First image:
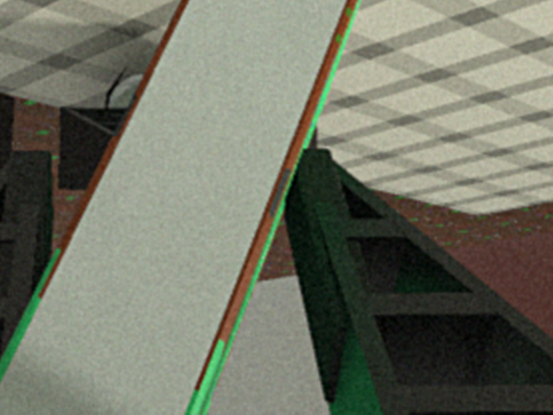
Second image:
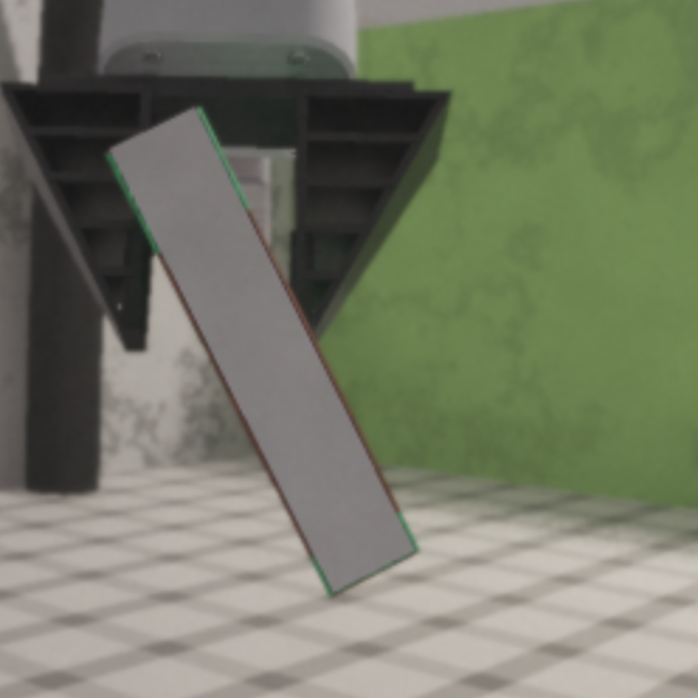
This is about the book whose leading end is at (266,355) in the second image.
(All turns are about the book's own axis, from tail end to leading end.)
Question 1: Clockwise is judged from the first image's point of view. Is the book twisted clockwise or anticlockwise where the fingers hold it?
Clockwise
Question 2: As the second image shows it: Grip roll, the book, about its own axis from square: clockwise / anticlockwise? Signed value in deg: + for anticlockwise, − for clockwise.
28
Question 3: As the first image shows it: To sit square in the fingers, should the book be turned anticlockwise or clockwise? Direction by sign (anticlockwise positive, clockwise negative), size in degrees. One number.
28
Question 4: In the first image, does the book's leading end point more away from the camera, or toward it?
Away
